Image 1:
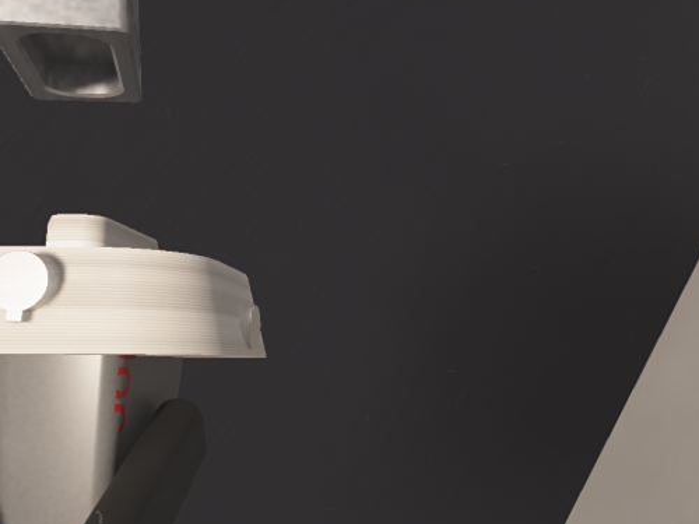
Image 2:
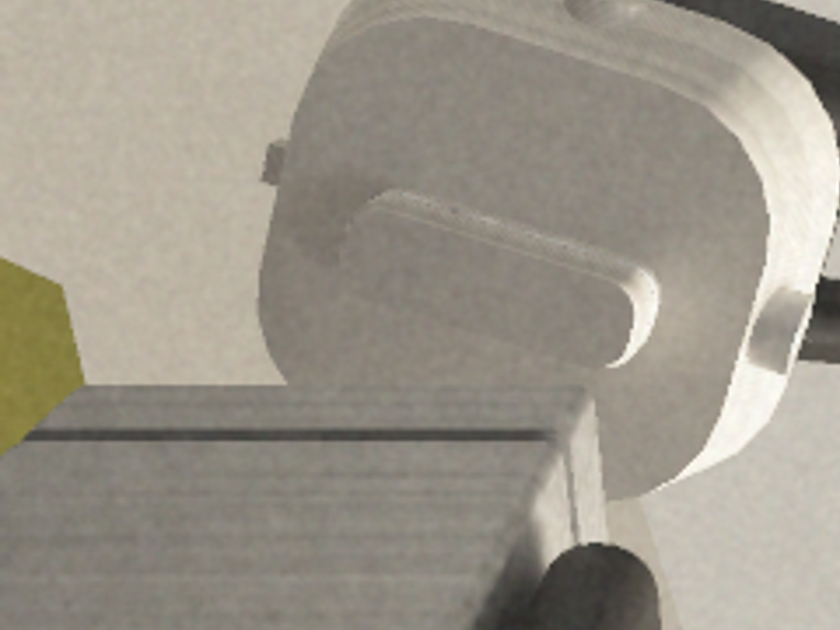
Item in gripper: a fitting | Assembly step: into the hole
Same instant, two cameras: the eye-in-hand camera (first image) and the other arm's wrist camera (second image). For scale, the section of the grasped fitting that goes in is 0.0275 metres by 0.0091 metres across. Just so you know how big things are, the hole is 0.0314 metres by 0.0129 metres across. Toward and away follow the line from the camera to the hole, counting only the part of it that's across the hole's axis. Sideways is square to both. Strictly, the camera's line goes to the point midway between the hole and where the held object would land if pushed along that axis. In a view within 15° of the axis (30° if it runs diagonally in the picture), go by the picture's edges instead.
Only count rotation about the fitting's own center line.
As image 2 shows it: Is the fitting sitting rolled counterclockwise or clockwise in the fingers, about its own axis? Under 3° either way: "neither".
neither
